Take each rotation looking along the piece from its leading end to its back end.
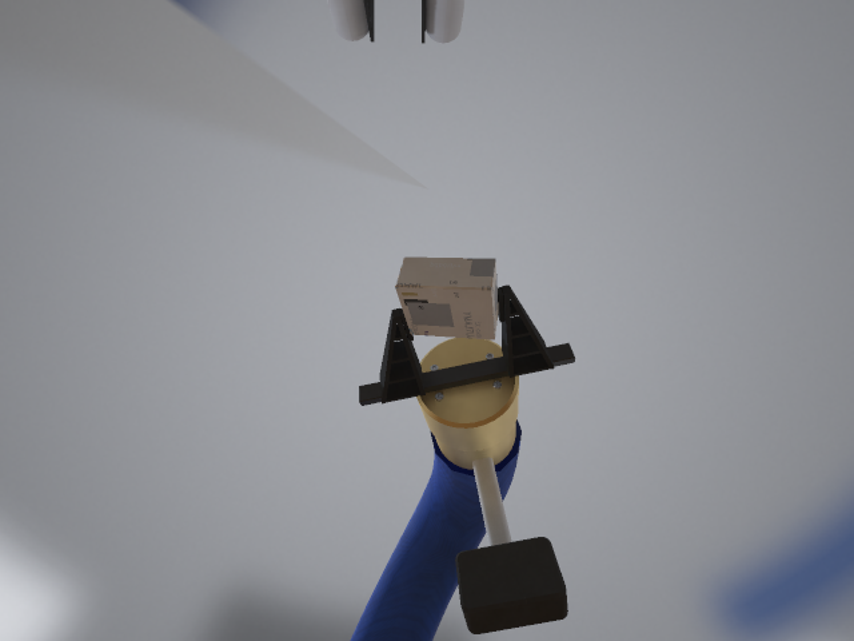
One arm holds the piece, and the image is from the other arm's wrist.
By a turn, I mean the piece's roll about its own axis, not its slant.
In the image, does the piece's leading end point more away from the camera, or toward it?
Toward
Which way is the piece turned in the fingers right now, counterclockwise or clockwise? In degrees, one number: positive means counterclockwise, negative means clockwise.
-18.9
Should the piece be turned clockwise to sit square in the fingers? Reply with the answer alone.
No
